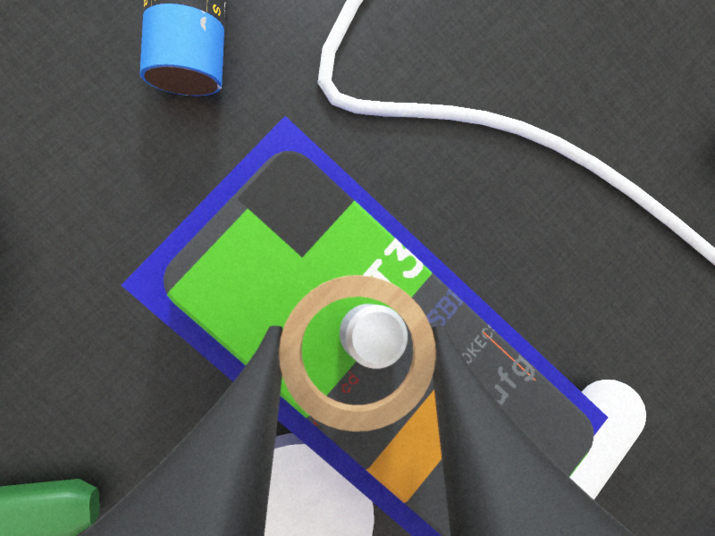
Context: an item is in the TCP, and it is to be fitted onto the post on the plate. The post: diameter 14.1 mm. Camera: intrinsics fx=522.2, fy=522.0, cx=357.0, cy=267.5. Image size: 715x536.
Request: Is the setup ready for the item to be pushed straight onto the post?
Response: No. Swing the item's back end 9° to the right and 5° toward the top of the picture, pivoting on its leading end. Move the item 5 mm to the right. Then guide it straight on.
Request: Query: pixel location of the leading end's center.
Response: [357, 350]
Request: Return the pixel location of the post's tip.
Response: [378, 337]
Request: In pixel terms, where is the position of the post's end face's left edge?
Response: [352, 337]
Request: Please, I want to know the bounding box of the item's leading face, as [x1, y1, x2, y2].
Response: [282, 275, 432, 424]
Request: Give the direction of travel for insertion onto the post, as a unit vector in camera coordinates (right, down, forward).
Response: [-0.16, 0.04, 0.99]
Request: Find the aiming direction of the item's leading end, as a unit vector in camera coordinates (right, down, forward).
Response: [0.00, -0.04, 1.00]
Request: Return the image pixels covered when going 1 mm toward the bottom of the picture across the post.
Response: 4.5
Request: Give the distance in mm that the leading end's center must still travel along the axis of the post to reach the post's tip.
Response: Hard to tell when looking along the axis: probably 2 to 15 mm. A side view would help.
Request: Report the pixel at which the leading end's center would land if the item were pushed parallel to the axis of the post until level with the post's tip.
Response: [354, 348]
